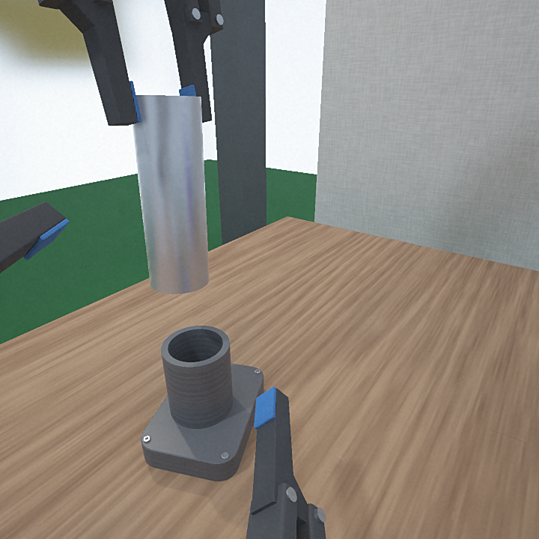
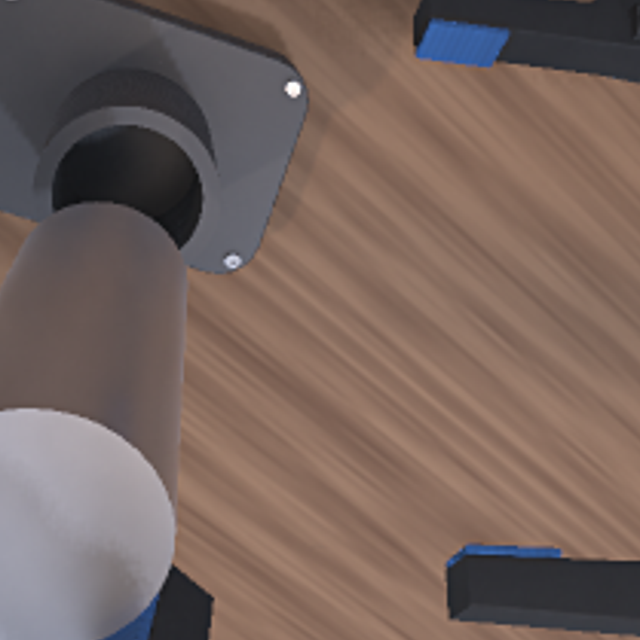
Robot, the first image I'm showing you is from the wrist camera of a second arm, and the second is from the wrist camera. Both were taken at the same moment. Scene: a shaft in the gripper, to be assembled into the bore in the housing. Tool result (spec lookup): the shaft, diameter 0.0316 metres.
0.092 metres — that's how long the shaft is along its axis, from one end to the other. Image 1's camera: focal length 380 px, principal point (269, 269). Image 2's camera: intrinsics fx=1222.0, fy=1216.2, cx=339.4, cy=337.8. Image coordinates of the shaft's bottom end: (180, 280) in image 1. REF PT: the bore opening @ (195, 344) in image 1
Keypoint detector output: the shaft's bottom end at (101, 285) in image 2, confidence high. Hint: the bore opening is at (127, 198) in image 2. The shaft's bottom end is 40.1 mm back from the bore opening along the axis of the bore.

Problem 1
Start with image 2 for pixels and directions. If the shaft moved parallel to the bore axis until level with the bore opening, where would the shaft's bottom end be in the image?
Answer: (108, 223)

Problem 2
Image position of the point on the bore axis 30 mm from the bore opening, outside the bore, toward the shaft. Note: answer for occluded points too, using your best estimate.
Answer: (124, 240)

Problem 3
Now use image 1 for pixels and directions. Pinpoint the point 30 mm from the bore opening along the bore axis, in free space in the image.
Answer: (191, 300)

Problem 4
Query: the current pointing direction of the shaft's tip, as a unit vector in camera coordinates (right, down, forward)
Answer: [-0.02, 0.92, 0.40]

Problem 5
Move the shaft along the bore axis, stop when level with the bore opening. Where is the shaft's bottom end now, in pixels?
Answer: (187, 340)

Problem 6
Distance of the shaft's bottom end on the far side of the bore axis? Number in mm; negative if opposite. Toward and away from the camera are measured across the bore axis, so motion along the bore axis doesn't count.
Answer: 5.0

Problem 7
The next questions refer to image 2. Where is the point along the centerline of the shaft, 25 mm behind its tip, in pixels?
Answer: (89, 331)

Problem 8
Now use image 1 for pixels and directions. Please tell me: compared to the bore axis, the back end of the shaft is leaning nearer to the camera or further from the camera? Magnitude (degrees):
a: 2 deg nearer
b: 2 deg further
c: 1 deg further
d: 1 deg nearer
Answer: b

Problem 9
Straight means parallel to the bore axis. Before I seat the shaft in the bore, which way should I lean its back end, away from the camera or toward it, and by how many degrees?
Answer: Toward the camera, by 2 degrees.

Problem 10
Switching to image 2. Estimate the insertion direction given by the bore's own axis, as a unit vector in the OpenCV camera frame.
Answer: [-0.14, -0.37, 0.92]

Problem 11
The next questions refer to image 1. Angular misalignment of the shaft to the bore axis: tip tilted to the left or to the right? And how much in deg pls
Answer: 2 deg left

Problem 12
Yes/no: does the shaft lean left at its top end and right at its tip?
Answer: no
